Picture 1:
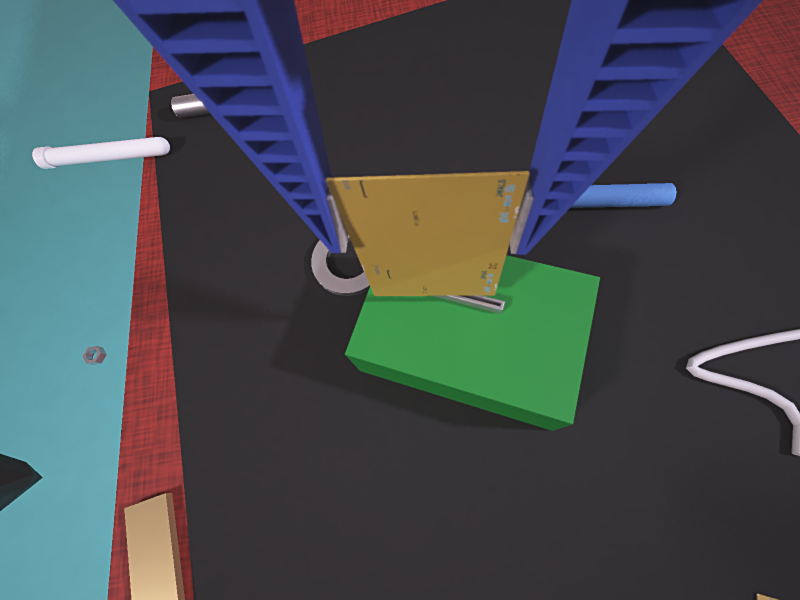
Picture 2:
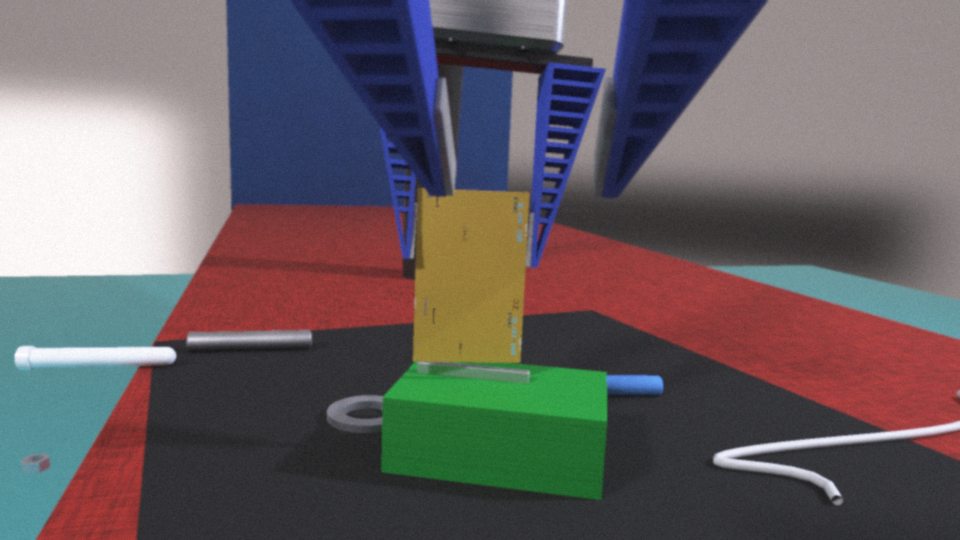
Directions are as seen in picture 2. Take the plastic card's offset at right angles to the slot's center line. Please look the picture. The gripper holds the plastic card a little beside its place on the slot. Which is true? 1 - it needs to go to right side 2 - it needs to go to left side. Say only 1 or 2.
1

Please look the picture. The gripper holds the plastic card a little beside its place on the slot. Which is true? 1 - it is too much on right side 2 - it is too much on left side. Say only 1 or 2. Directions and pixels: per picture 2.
2

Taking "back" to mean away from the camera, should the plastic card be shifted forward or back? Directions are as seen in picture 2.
back

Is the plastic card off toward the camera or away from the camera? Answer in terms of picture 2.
toward the camera
